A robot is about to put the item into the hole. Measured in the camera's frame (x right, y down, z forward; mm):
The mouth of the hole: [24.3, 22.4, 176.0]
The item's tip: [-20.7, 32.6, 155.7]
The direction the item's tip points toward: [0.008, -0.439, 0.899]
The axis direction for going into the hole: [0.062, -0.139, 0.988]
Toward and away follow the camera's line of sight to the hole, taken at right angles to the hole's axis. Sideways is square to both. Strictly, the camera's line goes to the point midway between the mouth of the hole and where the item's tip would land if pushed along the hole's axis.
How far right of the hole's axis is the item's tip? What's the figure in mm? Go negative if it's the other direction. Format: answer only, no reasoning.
-41.9

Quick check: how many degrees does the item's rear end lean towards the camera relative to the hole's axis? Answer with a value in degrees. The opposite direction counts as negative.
-17

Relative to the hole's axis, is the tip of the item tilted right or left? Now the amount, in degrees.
6 deg left

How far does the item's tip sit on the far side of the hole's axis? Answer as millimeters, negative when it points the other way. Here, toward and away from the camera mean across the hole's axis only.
14.1
